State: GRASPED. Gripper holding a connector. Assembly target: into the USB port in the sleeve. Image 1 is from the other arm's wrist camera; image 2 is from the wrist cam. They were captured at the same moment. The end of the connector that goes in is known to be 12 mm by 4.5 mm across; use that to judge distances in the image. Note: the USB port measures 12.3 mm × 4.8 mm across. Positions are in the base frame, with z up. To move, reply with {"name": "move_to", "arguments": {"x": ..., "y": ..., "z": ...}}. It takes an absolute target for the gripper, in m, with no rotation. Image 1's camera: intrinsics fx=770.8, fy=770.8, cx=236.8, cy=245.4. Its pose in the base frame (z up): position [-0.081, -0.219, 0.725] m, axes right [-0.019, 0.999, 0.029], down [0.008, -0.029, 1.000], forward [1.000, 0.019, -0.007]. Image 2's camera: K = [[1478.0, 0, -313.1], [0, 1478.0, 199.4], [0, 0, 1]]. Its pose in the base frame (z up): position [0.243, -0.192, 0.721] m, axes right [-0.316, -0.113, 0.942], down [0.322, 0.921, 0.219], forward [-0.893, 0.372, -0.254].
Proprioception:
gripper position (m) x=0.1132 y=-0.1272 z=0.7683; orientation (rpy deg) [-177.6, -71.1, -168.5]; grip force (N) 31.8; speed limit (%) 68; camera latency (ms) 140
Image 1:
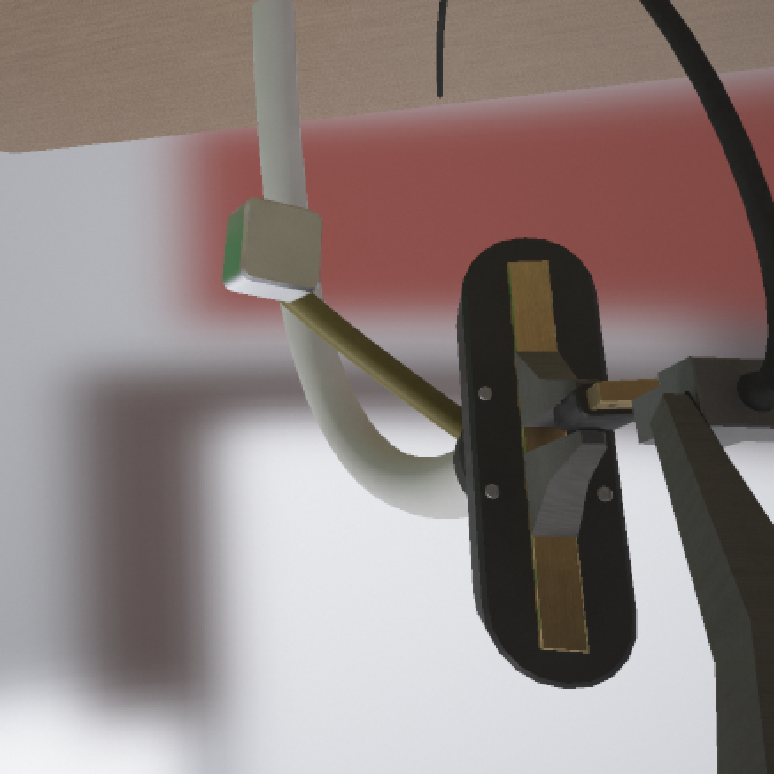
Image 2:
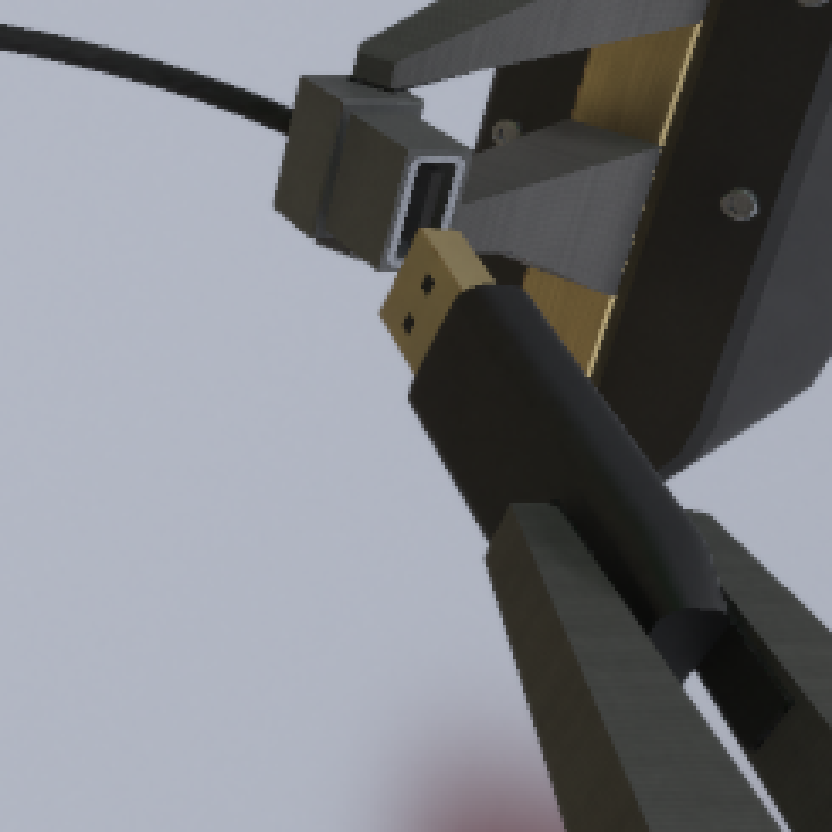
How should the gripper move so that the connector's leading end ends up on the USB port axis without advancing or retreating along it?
{"name": "move_to", "arguments": {"x": 0.1091, "y": -0.1282, "z": 0.7775}}
